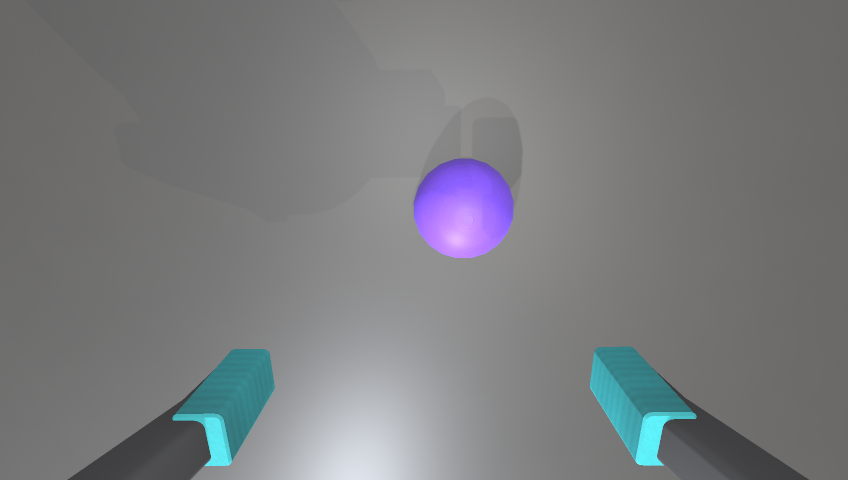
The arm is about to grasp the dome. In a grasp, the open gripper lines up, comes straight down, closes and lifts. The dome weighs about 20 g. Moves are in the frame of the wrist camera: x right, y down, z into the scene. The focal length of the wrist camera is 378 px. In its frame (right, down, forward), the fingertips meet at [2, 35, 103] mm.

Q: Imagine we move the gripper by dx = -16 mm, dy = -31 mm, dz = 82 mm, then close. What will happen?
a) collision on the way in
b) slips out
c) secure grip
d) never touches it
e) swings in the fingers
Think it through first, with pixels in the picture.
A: Open fingertips: [306, 249] and [483, 248]
Their height above the table: 12 mm
Way in: a finger hits the dome at [488, 240].
Answer: a

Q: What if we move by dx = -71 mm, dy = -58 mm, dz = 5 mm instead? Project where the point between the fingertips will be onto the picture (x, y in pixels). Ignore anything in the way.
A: [181, 159]

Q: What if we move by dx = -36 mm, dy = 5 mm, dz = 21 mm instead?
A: [319, 364]

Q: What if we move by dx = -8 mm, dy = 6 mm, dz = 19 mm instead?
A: [405, 366]

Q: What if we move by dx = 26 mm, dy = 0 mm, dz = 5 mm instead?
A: [520, 362]

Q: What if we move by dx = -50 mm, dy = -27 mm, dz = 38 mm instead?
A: [294, 261]

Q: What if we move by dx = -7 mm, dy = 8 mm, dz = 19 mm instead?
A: [409, 373]

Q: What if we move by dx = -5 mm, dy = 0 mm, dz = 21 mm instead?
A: [414, 346]
